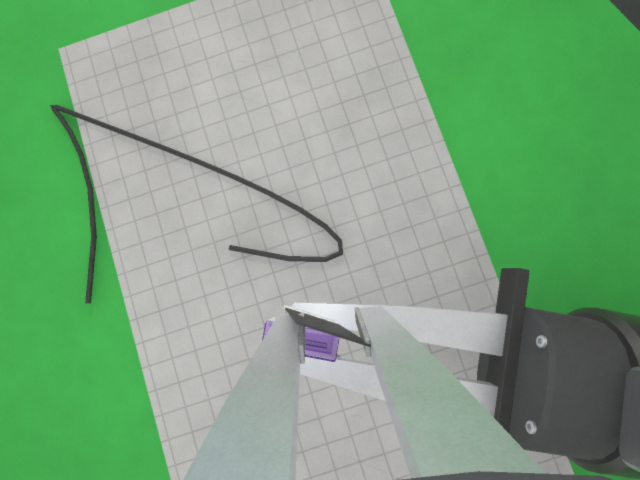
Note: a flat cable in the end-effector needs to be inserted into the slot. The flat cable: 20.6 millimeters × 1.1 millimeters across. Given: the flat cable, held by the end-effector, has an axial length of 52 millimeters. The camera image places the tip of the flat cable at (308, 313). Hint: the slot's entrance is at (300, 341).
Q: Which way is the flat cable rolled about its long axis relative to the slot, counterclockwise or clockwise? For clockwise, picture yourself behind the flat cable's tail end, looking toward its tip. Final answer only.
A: clockwise
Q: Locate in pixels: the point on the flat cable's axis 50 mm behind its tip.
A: (333, 333)
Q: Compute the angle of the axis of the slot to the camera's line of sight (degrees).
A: 9°
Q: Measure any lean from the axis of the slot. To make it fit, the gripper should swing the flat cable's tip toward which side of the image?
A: Right
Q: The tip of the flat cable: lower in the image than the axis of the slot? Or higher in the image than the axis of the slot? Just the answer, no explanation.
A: higher
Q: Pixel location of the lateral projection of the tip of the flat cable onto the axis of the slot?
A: (299, 344)
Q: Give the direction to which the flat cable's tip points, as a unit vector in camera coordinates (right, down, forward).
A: [-0.15, 0.08, 0.99]
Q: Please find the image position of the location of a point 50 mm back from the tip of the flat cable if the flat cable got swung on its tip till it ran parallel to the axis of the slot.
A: (303, 328)
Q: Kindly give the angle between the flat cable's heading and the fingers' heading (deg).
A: 16°
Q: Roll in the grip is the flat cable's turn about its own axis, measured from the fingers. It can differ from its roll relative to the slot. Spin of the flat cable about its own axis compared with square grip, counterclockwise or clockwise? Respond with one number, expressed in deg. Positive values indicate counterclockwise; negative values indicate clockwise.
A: -24
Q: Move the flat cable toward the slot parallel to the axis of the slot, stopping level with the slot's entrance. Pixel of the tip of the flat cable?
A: (309, 312)
